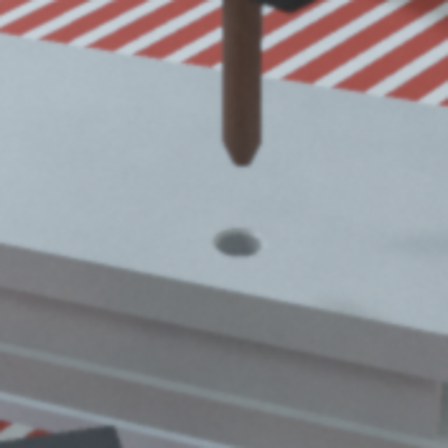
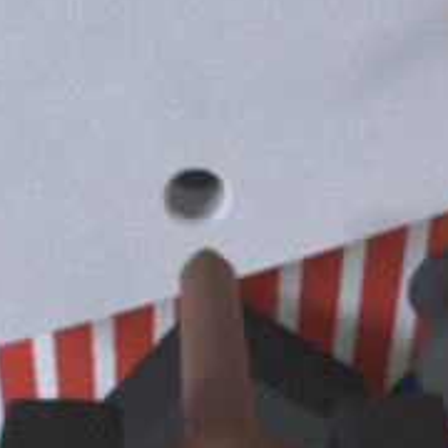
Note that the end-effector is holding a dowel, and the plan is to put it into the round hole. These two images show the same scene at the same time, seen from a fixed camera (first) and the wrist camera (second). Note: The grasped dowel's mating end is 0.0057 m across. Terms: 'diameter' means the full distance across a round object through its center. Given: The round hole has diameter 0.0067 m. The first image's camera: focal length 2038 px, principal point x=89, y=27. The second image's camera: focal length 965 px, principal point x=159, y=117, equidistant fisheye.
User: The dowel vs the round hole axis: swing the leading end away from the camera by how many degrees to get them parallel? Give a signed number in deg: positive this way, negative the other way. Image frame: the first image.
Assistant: 0

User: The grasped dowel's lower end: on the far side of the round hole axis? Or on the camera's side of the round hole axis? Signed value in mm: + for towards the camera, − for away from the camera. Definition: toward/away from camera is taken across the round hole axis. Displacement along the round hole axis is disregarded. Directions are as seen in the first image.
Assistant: +0.2

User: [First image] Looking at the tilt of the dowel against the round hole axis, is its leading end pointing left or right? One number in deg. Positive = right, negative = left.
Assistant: 0

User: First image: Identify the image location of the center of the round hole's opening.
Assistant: x=239, y=242

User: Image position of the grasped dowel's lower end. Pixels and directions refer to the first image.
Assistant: x=242, y=161

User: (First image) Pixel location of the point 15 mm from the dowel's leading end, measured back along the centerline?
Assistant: x=242, y=69

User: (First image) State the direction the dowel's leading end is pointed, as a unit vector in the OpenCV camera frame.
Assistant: [0.03, 0.89, 0.45]

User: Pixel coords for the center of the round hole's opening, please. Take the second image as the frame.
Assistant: x=197, y=197

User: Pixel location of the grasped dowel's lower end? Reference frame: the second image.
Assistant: x=206, y=260

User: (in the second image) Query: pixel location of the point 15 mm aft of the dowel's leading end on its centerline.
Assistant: x=213, y=349

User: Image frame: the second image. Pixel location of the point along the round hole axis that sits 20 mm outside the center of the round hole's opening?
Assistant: x=204, y=295

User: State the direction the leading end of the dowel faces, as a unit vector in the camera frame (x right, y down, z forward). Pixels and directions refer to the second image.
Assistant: [0.00, -0.40, 0.92]

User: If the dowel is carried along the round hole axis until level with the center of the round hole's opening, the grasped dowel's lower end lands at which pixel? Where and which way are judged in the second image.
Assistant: x=201, y=196

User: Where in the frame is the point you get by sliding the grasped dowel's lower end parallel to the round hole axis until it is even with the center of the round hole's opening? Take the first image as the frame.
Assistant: x=242, y=242

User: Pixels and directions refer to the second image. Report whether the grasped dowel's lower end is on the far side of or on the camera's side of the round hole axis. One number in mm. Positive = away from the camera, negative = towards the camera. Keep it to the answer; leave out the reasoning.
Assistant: -0.1
